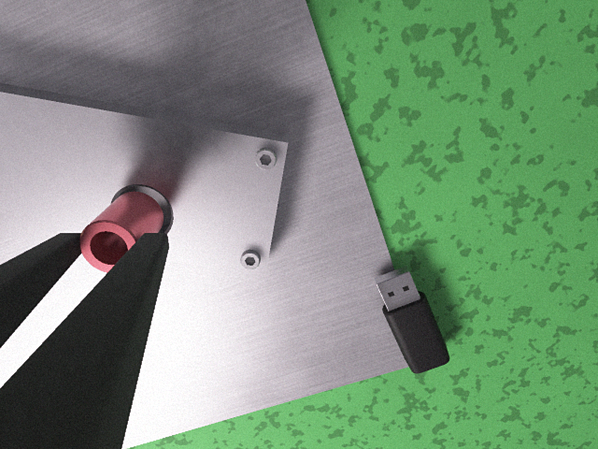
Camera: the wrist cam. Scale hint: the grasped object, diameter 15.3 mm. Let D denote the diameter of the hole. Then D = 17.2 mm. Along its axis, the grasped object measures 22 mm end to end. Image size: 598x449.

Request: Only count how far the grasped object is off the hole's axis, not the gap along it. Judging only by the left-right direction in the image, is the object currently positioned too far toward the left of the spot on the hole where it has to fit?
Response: Yes
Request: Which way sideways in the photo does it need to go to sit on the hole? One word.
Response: right
